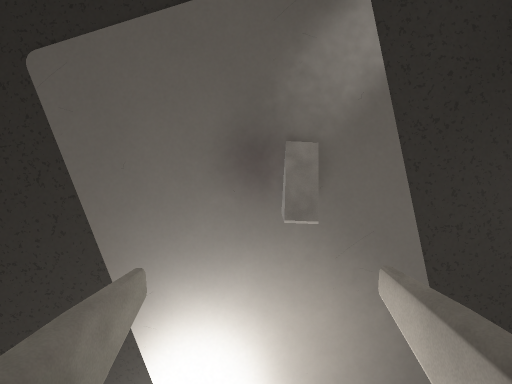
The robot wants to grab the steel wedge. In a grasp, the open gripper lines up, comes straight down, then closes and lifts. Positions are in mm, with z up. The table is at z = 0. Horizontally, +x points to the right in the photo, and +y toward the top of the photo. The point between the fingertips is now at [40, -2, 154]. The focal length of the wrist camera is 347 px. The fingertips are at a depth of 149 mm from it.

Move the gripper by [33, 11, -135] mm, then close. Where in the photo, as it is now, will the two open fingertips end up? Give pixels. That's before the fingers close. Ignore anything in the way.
[237, 193] and [361, 191]

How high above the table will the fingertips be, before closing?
19 mm

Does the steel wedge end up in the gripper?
Yes

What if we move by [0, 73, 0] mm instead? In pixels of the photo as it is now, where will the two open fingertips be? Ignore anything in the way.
[134, 108] and [391, 106]

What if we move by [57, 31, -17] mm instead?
[277, 203] and [493, 201]

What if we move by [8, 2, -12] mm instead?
[172, 267] and [387, 264]

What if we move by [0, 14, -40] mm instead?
[167, 223] and [354, 221]
